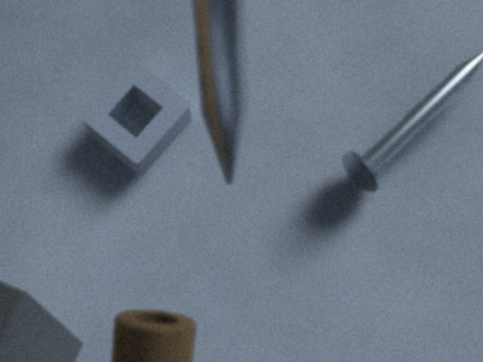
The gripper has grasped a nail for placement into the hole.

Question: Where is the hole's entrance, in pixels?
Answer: (155, 318)

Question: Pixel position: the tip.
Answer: (230, 183)

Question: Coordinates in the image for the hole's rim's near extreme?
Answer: (154, 323)

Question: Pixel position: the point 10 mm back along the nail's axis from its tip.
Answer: (224, 99)

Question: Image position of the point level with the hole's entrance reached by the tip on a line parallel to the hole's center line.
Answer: (212, 327)

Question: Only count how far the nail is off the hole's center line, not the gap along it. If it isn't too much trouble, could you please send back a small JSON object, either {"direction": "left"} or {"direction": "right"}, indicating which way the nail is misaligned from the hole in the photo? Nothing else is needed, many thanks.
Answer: {"direction": "right"}

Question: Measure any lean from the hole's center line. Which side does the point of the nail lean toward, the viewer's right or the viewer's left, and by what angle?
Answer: The viewer's right, 11°

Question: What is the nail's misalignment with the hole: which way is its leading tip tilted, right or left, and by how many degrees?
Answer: Right, 11 degrees

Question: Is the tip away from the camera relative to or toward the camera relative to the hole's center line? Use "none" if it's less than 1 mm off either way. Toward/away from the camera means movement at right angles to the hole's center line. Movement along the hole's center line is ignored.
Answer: Toward

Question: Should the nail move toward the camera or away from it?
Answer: away

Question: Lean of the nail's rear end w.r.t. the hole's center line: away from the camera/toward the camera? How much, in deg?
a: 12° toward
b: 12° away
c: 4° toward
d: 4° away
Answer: a

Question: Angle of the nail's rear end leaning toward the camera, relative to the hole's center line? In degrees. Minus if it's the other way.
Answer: 12
